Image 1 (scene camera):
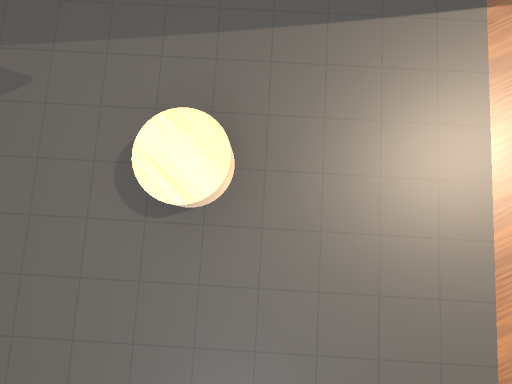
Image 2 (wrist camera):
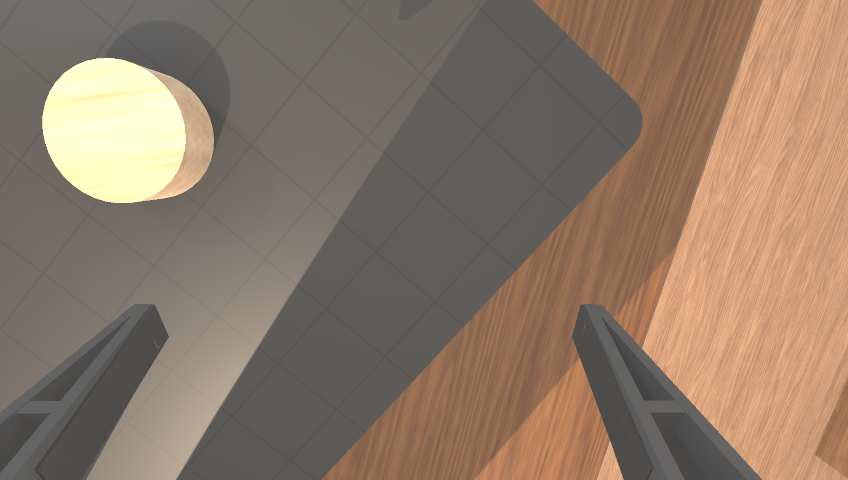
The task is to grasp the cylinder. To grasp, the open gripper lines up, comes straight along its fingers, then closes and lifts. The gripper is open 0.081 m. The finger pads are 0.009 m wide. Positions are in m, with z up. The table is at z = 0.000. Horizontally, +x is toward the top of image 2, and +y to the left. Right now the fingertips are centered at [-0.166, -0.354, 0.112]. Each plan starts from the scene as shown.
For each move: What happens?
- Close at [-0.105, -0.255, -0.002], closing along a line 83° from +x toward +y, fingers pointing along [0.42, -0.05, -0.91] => A finger hits the table on the way in.
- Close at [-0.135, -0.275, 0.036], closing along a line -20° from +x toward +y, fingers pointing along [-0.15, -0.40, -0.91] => The fingers miss it, and close on air.
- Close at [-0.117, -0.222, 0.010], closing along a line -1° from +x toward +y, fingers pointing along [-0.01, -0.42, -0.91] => A finger catches its edge, and pushes it aside.
